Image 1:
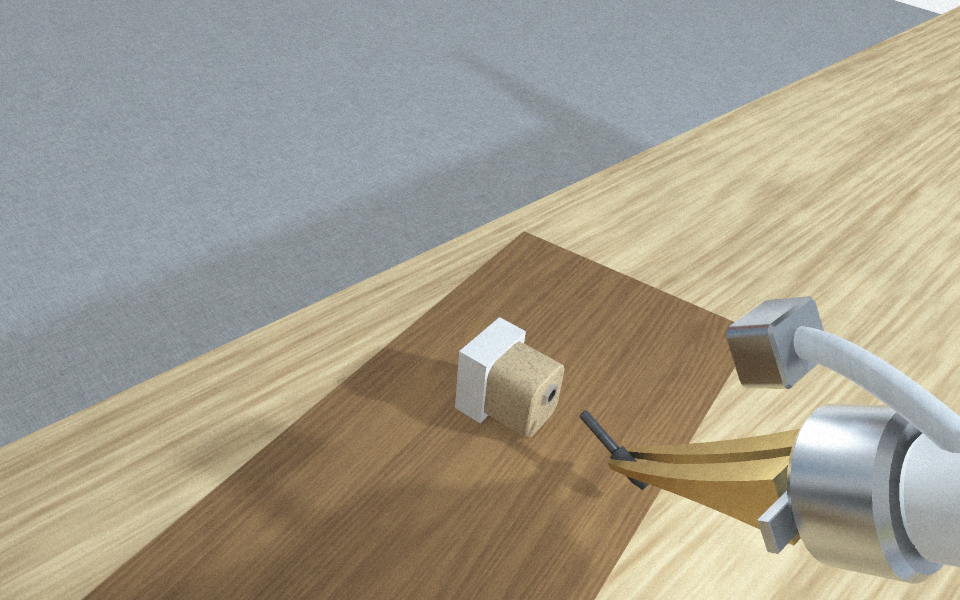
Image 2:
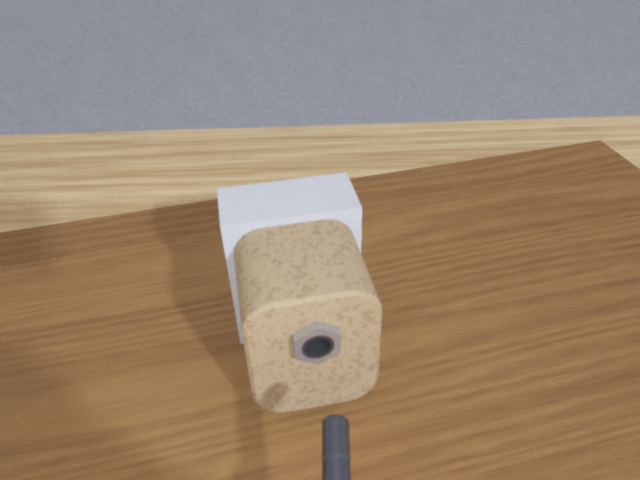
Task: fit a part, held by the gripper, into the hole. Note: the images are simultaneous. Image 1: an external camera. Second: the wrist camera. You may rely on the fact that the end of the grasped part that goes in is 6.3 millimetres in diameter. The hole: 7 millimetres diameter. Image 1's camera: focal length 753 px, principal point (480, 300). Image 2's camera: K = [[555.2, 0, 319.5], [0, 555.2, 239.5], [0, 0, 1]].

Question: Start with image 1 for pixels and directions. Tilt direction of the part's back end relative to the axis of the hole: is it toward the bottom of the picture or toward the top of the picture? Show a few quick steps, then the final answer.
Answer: Leading end at (582, 412)
50 mm back along its center line: (639, 478)
If it were straight, that would be at (657, 455)
The difference has a component of 28.7 px toward the bottom of the picture
At about 1.74 px/mm, that's 28.7 / 1.74 = 16.5 mm
Its back end leans asin(16.5 / 50) = 19° that way, so its leading end points toward the top of the picture
So: down
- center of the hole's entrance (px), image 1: (551, 395)
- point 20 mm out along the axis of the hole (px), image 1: (579, 411)
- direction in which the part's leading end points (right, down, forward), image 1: [-0.62, -0.71, 0.34]
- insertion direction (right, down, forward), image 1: [-0.80, -0.43, 0.43]
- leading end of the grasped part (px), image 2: (335, 417)
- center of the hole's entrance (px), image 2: (318, 347)
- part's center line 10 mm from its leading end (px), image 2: (336, 461)
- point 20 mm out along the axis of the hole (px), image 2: (333, 410)
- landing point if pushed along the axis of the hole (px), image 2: (318, 347)
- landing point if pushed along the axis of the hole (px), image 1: (551, 395)
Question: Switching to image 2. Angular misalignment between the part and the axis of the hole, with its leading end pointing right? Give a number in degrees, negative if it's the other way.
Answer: 13
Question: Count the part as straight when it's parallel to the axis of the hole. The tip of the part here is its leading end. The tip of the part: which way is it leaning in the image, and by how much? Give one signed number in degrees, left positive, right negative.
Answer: -13°
